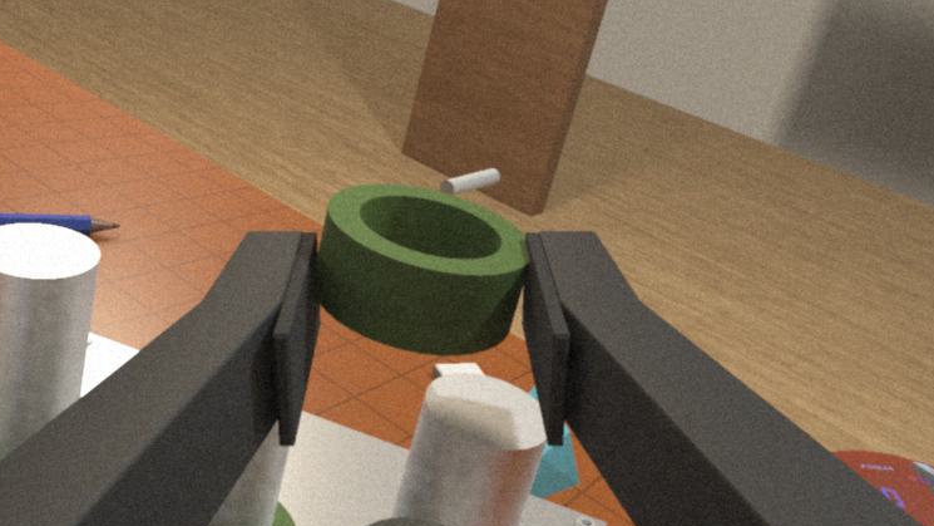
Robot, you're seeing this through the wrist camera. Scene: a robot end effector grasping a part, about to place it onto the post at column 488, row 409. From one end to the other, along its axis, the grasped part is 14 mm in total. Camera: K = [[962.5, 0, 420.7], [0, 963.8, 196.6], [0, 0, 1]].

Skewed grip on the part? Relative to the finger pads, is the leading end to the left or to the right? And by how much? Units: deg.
left, 13.0°
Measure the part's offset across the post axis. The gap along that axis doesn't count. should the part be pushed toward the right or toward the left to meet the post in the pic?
toward the right
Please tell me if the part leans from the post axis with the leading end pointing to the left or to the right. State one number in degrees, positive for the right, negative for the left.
+0.4
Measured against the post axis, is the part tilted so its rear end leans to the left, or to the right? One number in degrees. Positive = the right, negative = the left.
-0.4
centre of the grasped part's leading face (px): (411, 301)
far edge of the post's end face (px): (494, 377)
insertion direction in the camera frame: [-0.23, 0.91, 0.34]
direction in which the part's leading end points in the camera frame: [-0.23, 0.91, 0.34]
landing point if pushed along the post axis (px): (391, 380)
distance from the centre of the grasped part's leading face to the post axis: 18 mm
